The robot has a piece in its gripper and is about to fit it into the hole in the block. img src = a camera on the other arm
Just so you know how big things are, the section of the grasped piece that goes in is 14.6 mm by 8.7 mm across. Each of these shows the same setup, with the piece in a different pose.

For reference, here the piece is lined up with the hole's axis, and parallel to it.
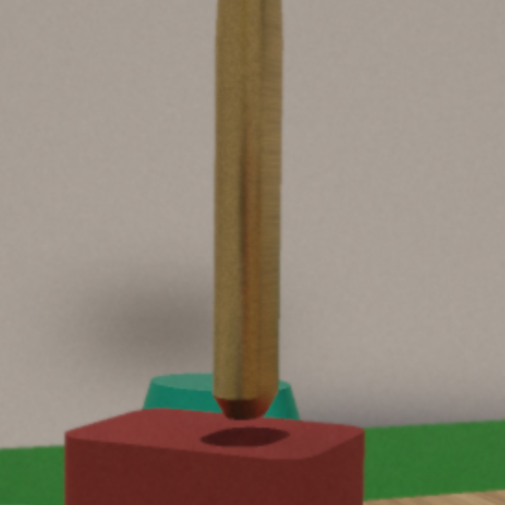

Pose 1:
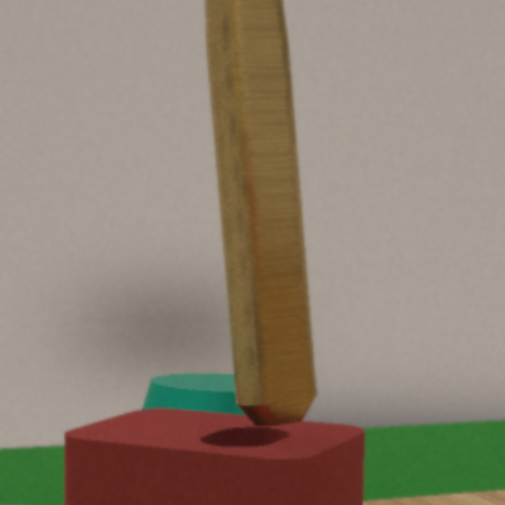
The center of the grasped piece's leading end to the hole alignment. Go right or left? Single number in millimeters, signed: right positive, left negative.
-5.6
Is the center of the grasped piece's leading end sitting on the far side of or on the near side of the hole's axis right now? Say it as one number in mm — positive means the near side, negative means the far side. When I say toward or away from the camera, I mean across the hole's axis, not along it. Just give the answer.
+2.9
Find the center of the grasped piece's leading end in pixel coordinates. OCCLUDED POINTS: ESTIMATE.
(278, 422)
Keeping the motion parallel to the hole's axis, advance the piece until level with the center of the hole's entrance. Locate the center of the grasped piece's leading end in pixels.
(278, 440)
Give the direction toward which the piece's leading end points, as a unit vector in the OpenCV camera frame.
[0.08, 0.99, 0.10]

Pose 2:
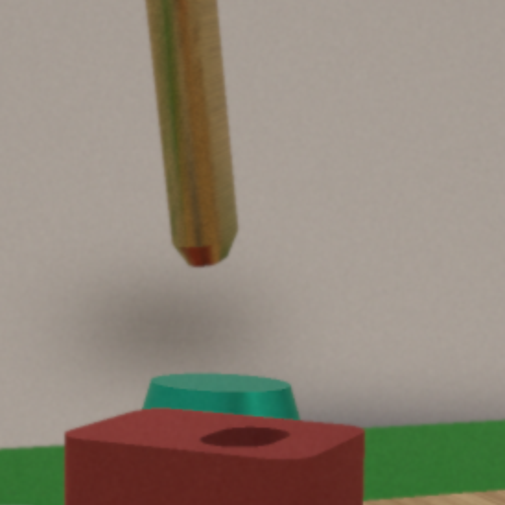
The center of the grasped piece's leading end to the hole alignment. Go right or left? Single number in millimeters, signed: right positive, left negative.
+6.5
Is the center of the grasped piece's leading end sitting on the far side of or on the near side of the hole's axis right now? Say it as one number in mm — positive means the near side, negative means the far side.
+4.0
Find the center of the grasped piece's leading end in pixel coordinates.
(208, 260)
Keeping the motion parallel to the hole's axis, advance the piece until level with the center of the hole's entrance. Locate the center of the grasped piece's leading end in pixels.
(206, 441)
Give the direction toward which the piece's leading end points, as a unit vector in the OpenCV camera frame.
[0.09, 0.94, 0.33]

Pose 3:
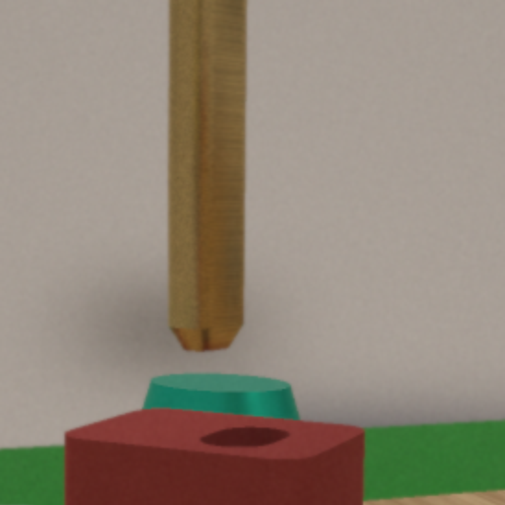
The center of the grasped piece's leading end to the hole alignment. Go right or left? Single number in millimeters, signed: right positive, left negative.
+6.7
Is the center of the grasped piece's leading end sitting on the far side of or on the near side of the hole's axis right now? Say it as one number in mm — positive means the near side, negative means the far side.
+5.8
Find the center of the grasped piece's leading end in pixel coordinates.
(206, 348)
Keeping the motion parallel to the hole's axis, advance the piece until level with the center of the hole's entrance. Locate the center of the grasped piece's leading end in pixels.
(205, 443)
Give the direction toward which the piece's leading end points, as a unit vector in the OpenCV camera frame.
[-0.01, 0.99, 0.15]

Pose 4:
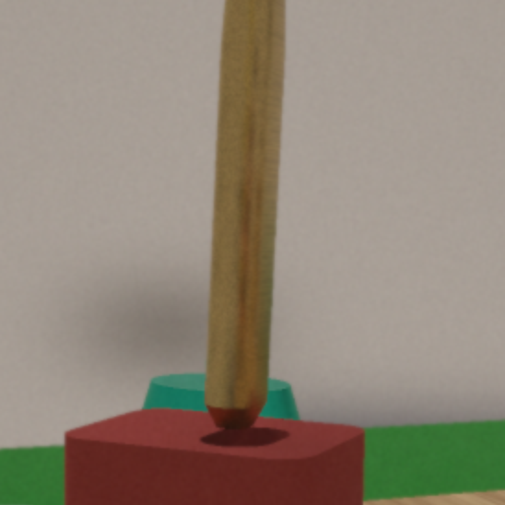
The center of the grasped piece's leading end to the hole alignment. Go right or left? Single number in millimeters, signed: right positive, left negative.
+1.8
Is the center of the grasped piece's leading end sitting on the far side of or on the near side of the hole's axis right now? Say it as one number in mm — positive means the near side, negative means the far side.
+1.8
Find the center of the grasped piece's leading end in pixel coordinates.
(234, 425)
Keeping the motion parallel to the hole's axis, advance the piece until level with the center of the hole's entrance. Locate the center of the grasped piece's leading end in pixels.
(234, 438)
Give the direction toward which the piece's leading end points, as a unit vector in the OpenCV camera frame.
[-0.05, 0.99, 0.13]

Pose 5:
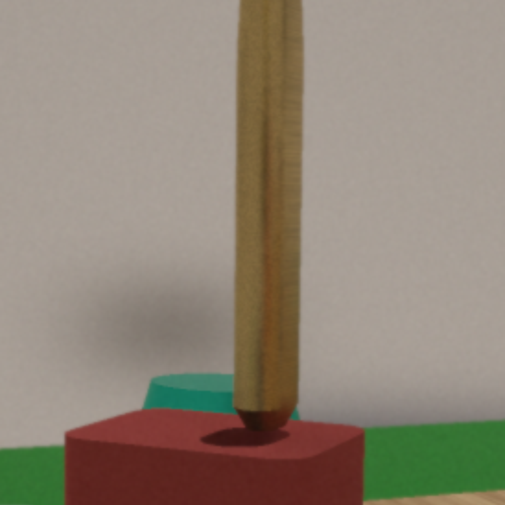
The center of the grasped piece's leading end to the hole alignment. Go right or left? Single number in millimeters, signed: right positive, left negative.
-3.5
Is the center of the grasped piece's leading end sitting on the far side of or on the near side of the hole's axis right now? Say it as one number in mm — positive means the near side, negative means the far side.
-0.4
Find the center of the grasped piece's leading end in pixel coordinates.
(266, 427)
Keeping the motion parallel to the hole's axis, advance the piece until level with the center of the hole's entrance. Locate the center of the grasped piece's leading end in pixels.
(265, 436)
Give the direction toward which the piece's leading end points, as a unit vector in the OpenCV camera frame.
[-0.01, 0.99, 0.15]
